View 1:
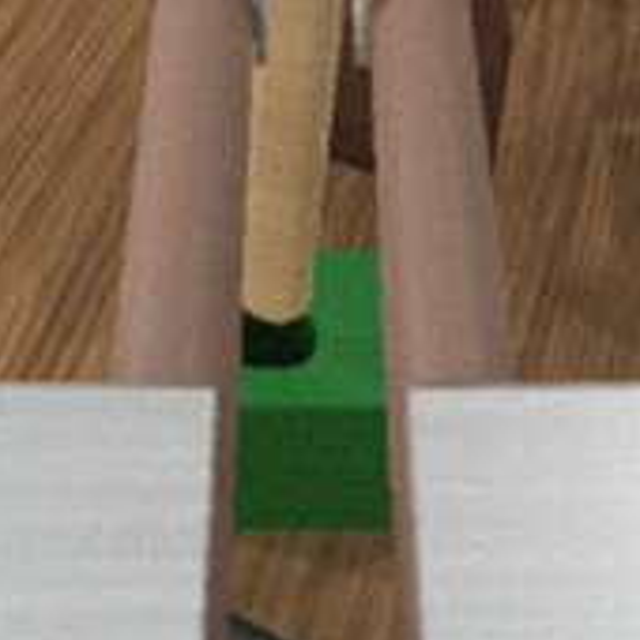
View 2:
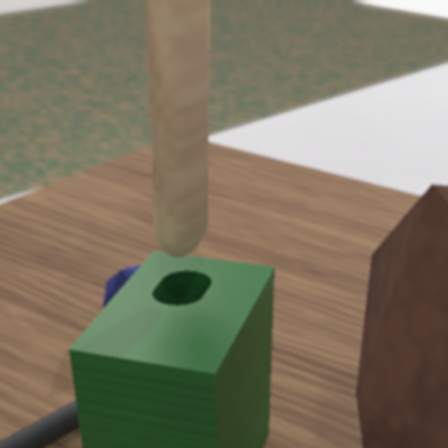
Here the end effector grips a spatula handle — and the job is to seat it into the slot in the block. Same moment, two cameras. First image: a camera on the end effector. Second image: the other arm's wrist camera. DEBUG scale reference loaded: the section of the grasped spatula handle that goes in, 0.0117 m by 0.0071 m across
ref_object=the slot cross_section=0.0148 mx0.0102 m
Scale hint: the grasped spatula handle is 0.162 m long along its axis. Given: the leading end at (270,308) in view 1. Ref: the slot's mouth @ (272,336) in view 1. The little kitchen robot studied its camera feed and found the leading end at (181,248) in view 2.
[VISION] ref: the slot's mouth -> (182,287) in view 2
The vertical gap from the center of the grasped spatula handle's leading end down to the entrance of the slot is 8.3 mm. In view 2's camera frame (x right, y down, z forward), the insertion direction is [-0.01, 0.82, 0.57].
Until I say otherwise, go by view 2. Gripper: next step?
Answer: Swing the spatula handle's back end 5 degrees away from the viewer, pivoting on its leading end. Twist it 18 degrees anticlockwise, as seen from its back end. Then guide it straight in.
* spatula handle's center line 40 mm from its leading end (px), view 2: (178,27)
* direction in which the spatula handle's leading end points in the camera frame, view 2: [-0.04, 0.77, 0.63]
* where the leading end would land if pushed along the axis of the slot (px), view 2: (183,287)
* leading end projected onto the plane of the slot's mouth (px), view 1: (271,335)
